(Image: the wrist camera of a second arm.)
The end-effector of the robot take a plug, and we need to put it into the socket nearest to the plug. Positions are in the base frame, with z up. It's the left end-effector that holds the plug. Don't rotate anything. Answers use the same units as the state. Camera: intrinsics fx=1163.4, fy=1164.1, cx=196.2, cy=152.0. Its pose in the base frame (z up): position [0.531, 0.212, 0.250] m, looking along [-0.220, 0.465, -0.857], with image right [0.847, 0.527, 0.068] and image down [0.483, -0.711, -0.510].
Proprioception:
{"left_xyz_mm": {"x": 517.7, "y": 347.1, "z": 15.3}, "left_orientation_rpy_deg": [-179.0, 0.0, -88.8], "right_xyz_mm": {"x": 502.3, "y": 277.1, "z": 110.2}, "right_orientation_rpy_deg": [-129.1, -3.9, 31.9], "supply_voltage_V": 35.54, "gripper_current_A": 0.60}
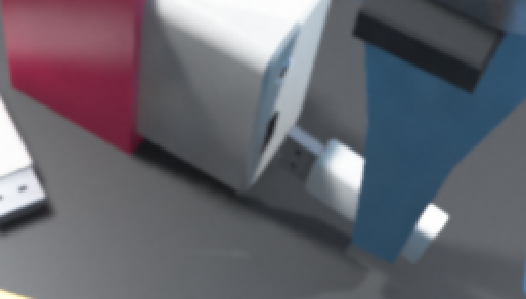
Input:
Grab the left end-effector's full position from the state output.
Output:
{"x": 517.7, "y": 347.1, "z": 15.3}

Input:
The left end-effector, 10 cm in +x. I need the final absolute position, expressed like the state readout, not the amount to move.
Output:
{"x": 617.7, "y": 347.1, "z": 15.3}

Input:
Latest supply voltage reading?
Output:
35.54 V
